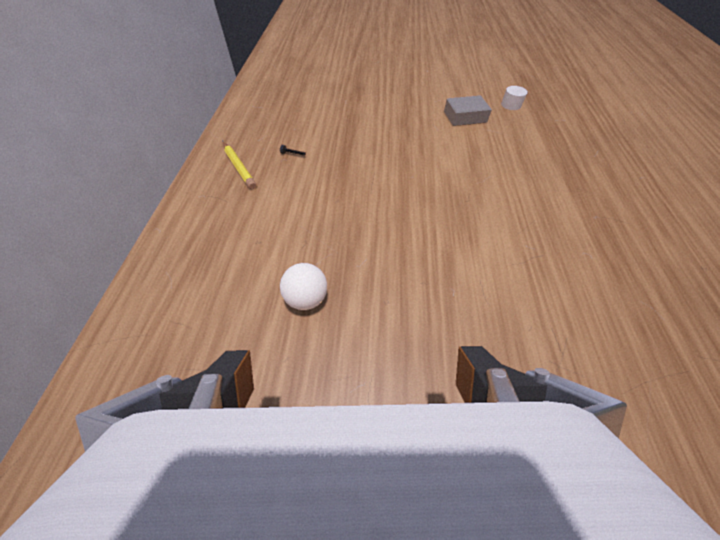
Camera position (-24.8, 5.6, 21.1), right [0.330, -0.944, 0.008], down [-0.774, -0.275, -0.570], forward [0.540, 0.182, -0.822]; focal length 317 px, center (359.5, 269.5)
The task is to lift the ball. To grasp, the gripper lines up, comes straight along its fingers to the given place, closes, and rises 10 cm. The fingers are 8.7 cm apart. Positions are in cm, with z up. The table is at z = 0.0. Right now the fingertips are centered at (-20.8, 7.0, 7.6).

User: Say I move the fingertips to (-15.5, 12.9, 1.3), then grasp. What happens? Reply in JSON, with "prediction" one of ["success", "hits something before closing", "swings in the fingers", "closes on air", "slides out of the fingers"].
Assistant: {"prediction": "success"}

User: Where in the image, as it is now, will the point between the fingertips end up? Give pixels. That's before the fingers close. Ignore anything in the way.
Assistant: (303, 298)

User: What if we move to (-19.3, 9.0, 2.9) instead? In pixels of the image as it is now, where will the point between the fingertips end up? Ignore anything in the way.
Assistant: (331, 357)

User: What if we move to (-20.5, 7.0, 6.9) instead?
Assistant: (357, 366)

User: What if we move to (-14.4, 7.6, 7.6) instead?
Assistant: (386, 252)

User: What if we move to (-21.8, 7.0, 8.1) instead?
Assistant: (346, 388)
